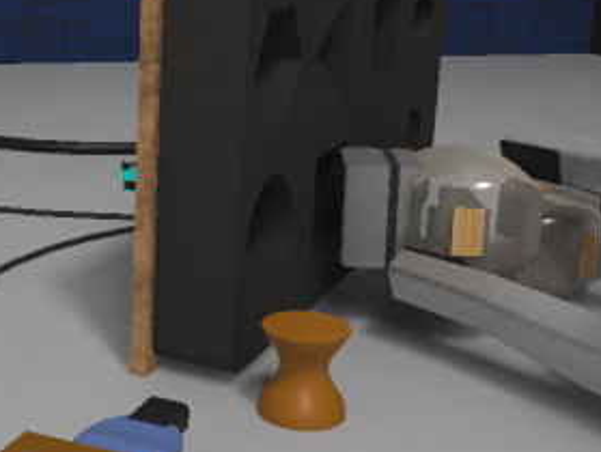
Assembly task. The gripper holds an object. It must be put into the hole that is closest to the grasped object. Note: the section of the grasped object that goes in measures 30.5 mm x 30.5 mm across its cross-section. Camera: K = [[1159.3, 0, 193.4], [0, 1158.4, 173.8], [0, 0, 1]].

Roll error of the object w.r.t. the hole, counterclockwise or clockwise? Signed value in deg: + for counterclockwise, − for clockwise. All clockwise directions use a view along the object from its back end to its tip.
-2

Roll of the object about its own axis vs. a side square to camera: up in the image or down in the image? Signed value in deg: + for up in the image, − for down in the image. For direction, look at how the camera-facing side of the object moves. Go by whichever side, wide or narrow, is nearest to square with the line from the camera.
-13

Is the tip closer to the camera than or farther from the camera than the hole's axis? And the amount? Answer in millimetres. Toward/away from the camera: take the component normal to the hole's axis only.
Can't tell exactly from this view: somewhere between 12.0 mm closer and 1.0 mm closer. I'd look again from closer, or from another side.

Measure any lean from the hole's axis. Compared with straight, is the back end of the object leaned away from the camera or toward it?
Away from the camera

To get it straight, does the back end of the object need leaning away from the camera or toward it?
Toward the camera

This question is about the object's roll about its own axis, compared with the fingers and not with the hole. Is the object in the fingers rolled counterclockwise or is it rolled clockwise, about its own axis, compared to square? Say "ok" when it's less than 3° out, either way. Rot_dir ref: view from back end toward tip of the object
clockwise

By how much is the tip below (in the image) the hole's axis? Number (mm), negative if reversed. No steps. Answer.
1.9
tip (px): [340, 204]
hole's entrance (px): [329, 196]
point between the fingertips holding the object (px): [457, 207]
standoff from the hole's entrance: 5.6 mm
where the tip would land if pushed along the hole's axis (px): [323, 201]
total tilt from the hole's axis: 21°
